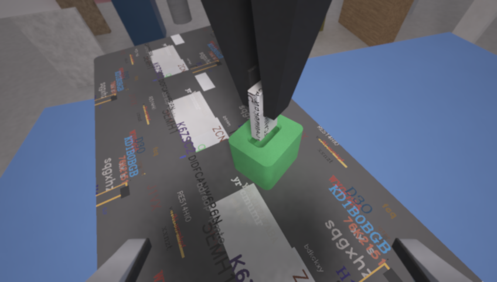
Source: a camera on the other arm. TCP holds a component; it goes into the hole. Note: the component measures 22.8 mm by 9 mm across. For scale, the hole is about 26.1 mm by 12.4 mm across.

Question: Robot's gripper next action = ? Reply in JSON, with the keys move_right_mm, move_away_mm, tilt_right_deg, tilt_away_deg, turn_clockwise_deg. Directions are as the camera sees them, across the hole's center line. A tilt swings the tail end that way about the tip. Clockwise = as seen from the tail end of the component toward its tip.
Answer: {"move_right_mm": 0.2, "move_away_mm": -0.9, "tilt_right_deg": 0, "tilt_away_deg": 0, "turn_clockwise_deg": 0}

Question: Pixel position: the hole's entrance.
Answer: [264, 132]

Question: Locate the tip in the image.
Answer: [264, 130]

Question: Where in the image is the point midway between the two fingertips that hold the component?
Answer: [265, 107]

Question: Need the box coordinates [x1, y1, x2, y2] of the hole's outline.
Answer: [248, 120, 280, 146]

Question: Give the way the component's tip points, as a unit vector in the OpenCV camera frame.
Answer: [0.07, 0.62, 0.78]

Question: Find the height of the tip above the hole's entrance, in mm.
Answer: 1.6 mm

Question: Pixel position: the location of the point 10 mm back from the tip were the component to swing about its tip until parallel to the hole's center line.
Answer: [264, 121]

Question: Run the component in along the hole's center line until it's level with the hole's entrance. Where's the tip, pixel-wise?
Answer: [264, 131]
